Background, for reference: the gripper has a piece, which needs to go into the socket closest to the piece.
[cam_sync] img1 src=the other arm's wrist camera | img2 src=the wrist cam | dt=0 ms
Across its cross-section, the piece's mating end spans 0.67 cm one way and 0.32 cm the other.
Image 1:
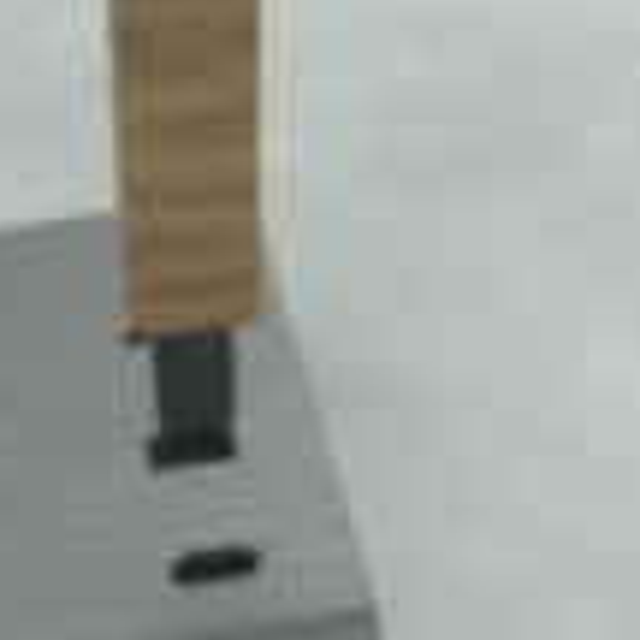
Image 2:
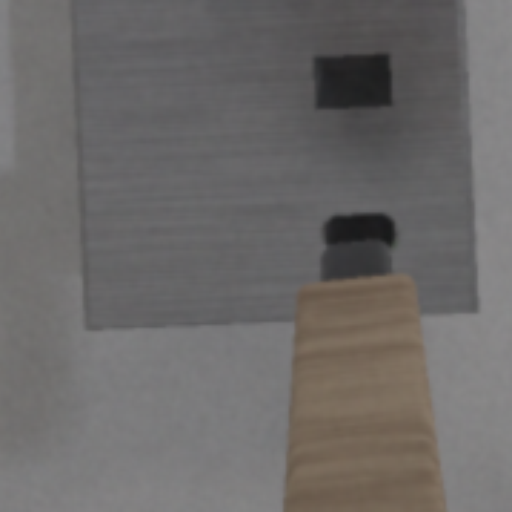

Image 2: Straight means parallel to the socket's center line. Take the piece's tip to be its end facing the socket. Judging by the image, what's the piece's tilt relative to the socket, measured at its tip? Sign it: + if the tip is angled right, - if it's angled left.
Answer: -3°

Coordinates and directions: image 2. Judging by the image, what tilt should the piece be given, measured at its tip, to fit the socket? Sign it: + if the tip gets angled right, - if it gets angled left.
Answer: 3°

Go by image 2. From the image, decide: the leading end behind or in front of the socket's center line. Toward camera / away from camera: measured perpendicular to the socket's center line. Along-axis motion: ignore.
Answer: In front

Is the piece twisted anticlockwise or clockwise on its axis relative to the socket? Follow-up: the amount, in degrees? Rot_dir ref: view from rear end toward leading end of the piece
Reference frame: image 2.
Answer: Anticlockwise, 2°
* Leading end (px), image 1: (196, 420)
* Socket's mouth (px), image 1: (214, 562)
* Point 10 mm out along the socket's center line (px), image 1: (203, 469)
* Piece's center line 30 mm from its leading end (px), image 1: (183, 84)
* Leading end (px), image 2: (355, 258)
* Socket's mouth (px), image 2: (359, 236)
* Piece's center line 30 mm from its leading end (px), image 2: (365, 488)
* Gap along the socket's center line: 12.1 mm
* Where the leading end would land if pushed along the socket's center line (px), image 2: (359, 198)
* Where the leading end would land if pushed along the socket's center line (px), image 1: (209, 532)

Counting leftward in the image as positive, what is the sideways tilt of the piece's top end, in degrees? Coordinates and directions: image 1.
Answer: -3°
